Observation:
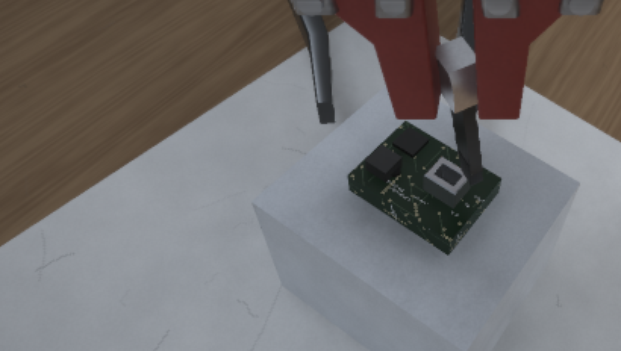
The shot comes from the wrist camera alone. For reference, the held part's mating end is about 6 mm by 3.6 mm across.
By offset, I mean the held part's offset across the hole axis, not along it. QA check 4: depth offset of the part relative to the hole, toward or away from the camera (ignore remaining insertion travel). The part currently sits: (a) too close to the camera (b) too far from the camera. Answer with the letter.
a

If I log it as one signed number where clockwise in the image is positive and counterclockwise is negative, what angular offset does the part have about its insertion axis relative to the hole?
29°

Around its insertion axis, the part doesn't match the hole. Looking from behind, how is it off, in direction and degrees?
Clockwise by 29°

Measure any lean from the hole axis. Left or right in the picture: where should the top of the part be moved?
Right

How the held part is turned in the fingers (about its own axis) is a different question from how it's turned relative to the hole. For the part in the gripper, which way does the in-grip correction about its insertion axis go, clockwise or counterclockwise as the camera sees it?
clockwise

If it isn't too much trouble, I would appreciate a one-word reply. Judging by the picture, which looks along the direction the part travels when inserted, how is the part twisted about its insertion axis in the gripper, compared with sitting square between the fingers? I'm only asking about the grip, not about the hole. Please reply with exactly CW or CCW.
CCW

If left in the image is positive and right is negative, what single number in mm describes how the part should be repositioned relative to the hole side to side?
+6.6 mm
